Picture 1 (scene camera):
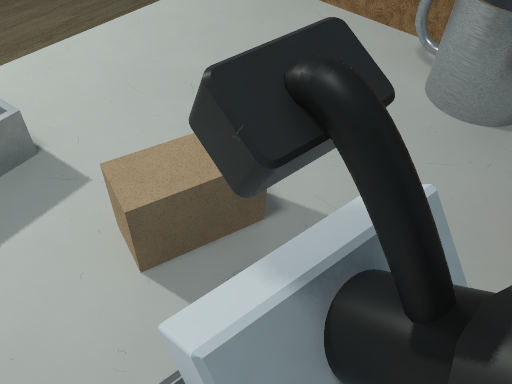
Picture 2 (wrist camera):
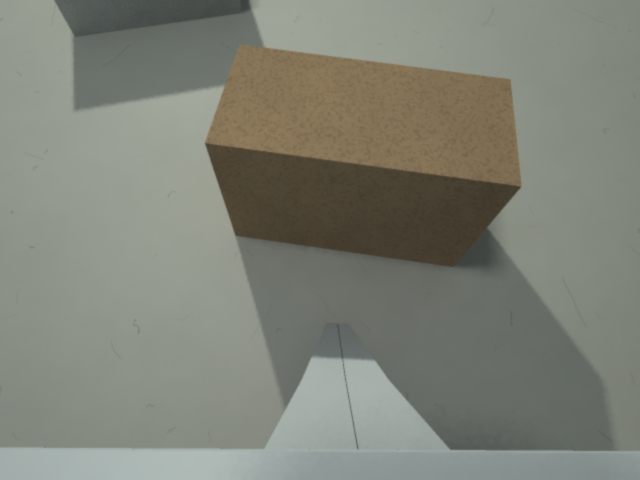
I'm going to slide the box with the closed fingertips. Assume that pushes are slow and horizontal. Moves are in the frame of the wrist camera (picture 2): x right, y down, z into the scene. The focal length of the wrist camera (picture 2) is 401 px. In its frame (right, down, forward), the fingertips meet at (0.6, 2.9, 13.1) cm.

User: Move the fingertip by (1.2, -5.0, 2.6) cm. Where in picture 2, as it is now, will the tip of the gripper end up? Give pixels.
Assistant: (365, 186)

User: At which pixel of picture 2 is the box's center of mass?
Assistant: (356, 166)

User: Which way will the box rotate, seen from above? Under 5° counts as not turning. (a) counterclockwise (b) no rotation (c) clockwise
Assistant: a

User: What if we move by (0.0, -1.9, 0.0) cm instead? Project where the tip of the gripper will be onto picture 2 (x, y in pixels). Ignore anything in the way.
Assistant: (336, 271)
